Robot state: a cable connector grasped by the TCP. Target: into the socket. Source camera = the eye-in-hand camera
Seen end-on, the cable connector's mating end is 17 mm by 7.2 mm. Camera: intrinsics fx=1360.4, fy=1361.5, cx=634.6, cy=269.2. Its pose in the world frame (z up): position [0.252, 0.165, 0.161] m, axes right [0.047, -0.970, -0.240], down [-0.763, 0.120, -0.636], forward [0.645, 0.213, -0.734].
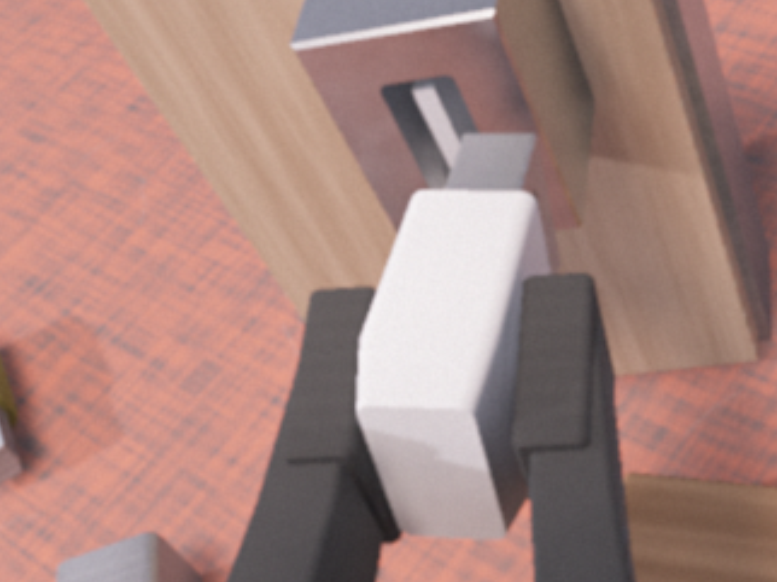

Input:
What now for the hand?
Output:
Tilt the cable connector's tail end 6° right and 4° away from the camera, pivoting on its tip. Turn it 8° counterclockwise, as seen from its tail end. Shift the cable connector 8 mm left and 3 mm away from the camera. Then push it straight in.
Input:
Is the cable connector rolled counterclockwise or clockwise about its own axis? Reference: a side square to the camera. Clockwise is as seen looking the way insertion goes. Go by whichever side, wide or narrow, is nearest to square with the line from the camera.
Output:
Counterclockwise
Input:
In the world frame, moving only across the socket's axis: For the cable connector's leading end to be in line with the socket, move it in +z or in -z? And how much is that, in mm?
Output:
0 mm
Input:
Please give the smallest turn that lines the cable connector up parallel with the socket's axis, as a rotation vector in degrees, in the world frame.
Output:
[0, -6, 3]
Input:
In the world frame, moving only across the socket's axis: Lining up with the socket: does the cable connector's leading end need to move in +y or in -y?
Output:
+y
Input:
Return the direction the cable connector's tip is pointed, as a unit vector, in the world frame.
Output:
[0.99, -0.06, -0.11]
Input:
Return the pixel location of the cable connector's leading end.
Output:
(513, 201)
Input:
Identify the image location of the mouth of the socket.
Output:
(445, 144)
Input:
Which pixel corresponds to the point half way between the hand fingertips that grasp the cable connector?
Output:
(468, 332)
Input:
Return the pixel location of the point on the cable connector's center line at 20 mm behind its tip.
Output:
(470, 353)
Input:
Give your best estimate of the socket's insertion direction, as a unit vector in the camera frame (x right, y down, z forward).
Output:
[0.05, -0.76, 0.65]
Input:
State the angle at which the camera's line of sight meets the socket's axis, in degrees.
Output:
46
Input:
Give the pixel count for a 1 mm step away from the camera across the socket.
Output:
6.9
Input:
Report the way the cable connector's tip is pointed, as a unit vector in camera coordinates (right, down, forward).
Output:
[0.13, -0.69, 0.71]
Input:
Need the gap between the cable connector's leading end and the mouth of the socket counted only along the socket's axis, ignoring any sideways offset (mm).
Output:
9
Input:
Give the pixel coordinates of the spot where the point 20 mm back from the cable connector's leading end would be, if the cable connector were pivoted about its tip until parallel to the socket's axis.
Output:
(490, 367)
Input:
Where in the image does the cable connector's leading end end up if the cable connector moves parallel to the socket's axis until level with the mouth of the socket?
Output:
(523, 135)
